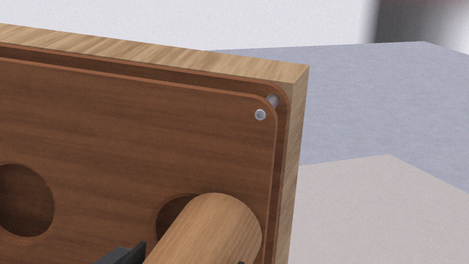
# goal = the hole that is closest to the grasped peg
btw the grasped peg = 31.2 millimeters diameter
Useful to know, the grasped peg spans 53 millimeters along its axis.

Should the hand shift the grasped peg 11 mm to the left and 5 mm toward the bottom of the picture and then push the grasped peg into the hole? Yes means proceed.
No. Swing the grasped peg's rear end 5 deg toward the top of the picture, pivoting on its leading end. Then make that move, and push it straight in.
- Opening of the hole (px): (191, 237)
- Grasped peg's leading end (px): (220, 231)
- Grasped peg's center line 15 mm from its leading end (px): (207, 252)
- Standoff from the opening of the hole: 2 mm
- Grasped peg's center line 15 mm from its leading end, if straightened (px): (208, 248)
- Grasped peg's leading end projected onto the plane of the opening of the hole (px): (221, 229)
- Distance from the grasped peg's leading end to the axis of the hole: 12 mm
